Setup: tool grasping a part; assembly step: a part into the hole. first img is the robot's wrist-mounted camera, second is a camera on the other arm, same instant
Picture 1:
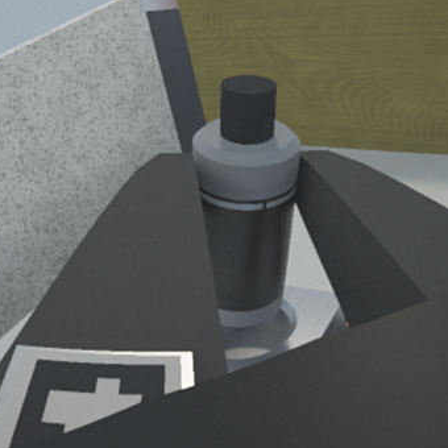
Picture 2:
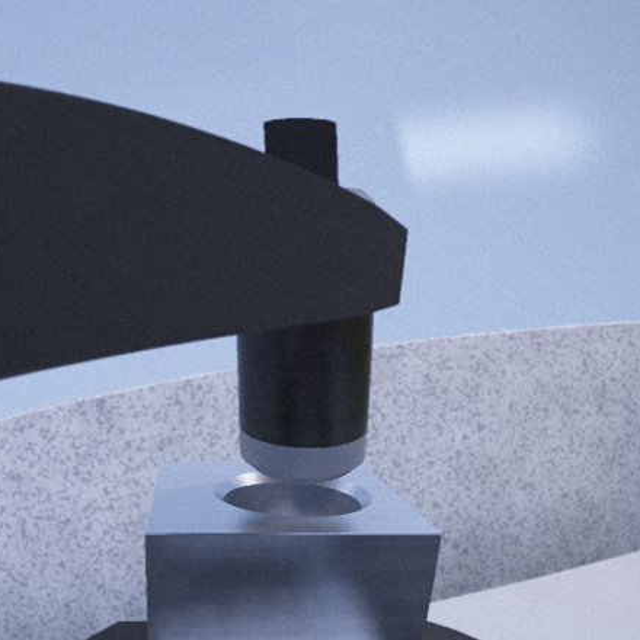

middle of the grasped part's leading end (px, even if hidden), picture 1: x=237, y=300
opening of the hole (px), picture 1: x=240, y=322
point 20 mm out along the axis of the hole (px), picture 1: x=233, y=263
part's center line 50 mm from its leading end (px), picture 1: x=246, y=141
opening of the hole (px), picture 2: x=293, y=491
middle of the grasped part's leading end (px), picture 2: x=302, y=459
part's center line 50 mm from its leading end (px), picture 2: x=302, y=200
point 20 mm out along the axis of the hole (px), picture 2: x=297, y=391
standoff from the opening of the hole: 6 mm
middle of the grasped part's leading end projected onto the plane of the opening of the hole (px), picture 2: x=300, y=489
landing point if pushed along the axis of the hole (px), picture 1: x=239, y=318
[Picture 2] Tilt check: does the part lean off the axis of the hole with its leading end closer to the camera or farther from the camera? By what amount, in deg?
farther, 12 deg
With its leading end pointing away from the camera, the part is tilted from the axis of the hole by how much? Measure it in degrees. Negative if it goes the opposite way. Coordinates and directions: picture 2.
12
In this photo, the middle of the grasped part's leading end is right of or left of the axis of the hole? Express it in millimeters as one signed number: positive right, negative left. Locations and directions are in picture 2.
2
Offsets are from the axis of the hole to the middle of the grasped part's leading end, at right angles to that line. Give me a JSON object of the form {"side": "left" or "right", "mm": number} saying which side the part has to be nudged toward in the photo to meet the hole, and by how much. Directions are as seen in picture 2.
{"side": "left", "mm": 2}
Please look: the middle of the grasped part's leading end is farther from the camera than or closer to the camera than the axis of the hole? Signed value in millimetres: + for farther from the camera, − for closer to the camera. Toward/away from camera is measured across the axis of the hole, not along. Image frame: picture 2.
2
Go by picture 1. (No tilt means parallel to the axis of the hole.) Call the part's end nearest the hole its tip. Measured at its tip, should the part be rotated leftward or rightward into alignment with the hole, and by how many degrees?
Rightward, 8°
